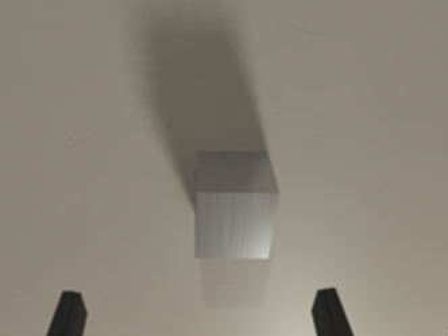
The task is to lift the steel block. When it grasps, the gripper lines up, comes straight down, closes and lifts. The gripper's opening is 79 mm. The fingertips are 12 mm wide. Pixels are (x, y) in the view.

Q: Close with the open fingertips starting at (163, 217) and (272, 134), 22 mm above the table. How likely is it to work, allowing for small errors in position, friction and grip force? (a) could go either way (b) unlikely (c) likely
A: b
